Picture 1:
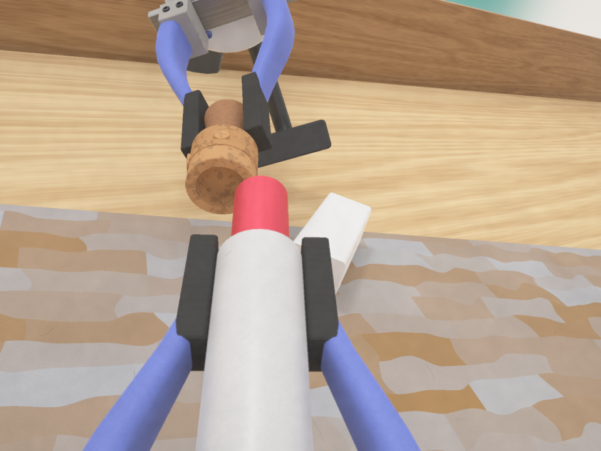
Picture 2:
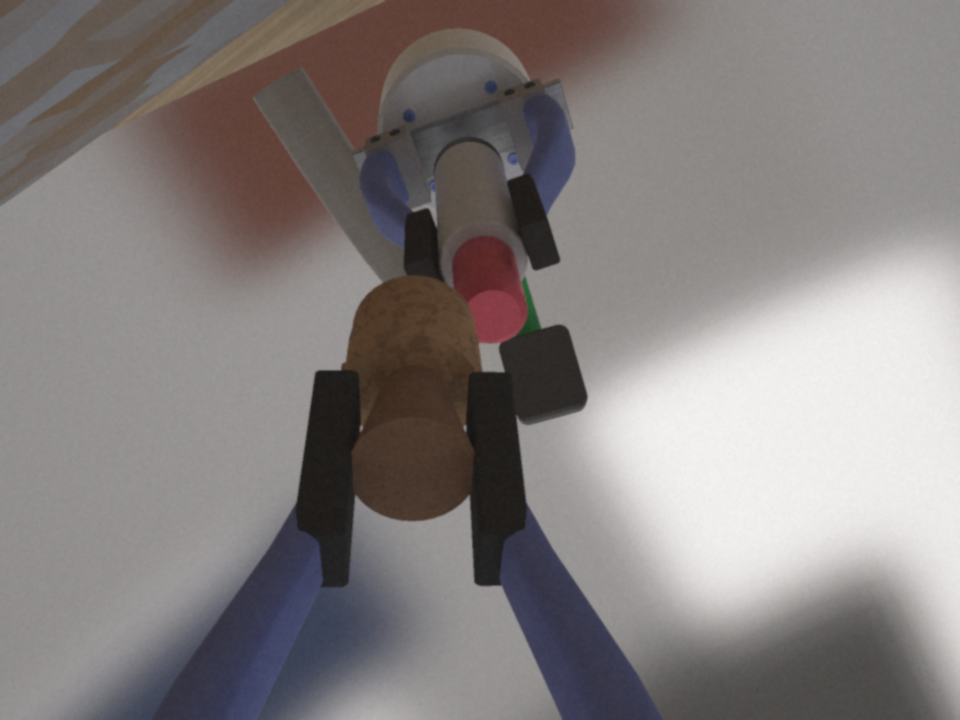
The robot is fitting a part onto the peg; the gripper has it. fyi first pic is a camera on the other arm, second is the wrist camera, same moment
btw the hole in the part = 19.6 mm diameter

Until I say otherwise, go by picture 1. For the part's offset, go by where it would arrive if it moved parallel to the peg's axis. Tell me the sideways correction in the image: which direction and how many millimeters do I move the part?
Right, 14.9 mm
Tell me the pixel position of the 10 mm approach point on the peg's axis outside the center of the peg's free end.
(261, 177)
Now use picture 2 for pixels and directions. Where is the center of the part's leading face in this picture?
(414, 330)
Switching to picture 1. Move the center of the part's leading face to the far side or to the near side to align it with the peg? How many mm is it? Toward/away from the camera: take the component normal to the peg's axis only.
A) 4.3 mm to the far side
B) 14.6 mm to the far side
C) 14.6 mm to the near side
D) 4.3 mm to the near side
C
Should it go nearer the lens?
Yes
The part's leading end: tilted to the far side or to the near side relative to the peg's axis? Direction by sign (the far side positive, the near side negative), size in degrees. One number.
0
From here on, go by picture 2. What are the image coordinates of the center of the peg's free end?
(492, 315)
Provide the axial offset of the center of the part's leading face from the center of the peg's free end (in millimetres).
21.4 mm
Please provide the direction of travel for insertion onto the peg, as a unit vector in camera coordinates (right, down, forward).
[-0.06, -0.50, 0.86]
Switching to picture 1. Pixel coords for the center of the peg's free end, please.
(261, 194)
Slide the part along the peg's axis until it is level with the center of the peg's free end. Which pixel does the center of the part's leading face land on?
(216, 223)
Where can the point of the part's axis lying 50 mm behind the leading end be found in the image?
(228, 123)
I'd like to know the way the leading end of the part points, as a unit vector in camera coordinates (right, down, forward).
[0.04, 0.65, -0.76]
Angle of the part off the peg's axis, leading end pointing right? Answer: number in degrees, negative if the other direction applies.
0
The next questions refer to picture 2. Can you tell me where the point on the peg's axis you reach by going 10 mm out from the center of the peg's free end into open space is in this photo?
(495, 334)
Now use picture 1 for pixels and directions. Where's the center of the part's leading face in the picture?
(220, 187)
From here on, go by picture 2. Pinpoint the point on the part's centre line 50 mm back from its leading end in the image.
(413, 465)
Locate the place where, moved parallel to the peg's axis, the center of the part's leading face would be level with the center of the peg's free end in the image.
(414, 289)
